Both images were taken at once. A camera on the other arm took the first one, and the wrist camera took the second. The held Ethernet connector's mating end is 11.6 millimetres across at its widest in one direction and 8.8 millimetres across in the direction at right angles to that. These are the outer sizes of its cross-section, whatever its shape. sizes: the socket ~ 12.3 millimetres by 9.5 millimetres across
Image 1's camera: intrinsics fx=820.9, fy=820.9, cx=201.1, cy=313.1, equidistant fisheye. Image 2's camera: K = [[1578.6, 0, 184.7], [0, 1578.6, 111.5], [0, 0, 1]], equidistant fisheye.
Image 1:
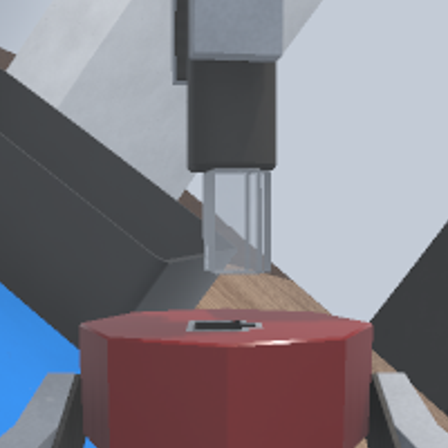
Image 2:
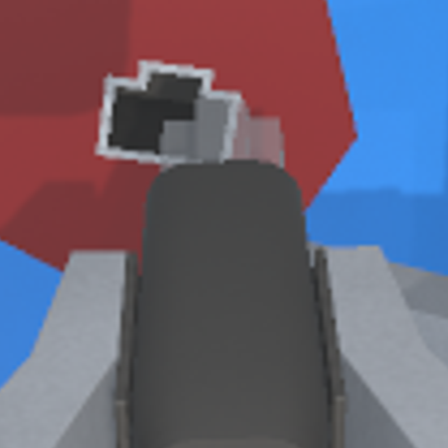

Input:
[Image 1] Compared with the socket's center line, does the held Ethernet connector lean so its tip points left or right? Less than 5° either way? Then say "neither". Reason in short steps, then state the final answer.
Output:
Tip at x=231, y=272
30 mm back along its center line: x=230, y=70
If it were straight, that would be at x=230, y=70
The difference has a component of 0.0 px right
At about 6.76 px/mm, that's 0.0 / 6.76 = 0.0 mm
Its rear end leans asin(0.0 / 30) = 0° that way
Answer: neither
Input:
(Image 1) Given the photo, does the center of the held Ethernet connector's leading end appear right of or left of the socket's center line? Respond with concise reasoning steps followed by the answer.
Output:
Tip at x=231, y=272, socket at x=217, y=325
Gap along the axis ≈ 8.6 mm
Pushed straight in, it lands at x=231, y=329
Its miss has a component of 13.4 px right
Scale that way ≈ 6.59 px/mm
Offset = 13.4 / 6.59 = 2.0 mm
Answer: Right
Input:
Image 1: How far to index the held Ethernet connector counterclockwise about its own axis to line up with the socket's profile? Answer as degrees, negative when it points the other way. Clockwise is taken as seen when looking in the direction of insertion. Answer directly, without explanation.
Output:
-10
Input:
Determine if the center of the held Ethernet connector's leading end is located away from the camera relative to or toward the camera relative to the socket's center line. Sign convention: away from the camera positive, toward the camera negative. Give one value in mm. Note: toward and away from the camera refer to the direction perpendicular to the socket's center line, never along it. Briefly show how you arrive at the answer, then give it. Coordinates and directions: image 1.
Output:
Image 1: tip at x=231, y=272, socket at x=217, y=325
Image 2: tip at x=222, y=148, socket at x=168, y=124
Let g be the gap along the axis, d the offset away from image 1's camera, and s the offset to the right in image 1
s ≈ 2.0 mm
In image 1 it looks 7.9 mm out along the axis: 0.99 g + 0.12 d = 7.9
In image 2 it looks 5.5 mm across the axis (right is positive): -0.99 d + 0.1 s = 5.5
Solving: g = 8.6 mm, d = -5.4 mm
Answer: -5.4
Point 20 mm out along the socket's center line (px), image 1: x=217, y=195
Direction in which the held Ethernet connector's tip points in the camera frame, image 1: [0.00, 0.99, 0.11]
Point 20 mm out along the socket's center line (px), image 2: x=164, y=211
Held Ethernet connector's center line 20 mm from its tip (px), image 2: x=224, y=243
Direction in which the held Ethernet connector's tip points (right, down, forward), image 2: [0.01, -0.41, 0.91]
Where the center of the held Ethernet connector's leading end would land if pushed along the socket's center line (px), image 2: x=220, y=113
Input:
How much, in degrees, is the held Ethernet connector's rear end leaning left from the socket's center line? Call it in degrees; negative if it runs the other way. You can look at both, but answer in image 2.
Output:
0
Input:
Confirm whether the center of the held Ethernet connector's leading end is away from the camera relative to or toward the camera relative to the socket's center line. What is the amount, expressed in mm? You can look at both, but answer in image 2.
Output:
Toward, 1.3 mm
